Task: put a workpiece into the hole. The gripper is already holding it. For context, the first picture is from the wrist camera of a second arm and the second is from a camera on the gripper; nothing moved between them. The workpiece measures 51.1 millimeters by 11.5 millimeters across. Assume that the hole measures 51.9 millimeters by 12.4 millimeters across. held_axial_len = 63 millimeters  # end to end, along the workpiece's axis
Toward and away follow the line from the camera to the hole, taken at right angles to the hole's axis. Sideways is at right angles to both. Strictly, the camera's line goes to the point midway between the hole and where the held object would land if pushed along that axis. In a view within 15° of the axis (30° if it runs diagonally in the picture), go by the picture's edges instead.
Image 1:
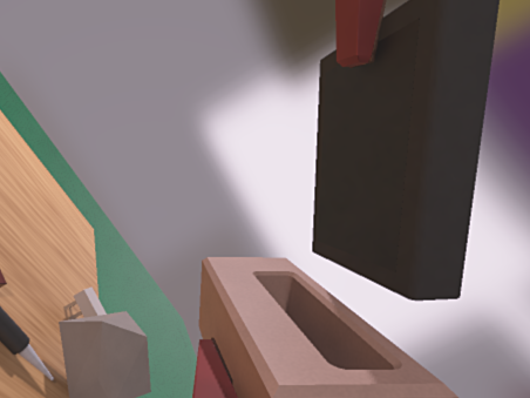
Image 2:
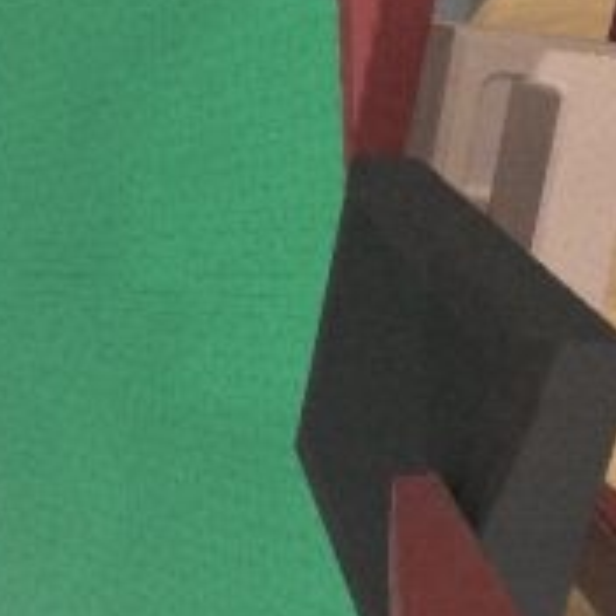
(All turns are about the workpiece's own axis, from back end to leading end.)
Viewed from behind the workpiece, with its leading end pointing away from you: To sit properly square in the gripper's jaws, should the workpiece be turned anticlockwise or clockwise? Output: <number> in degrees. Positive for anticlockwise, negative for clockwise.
6
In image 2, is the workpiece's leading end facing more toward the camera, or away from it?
away
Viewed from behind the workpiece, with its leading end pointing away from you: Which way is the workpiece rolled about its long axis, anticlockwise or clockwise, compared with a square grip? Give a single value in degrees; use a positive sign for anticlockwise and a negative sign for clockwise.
-6
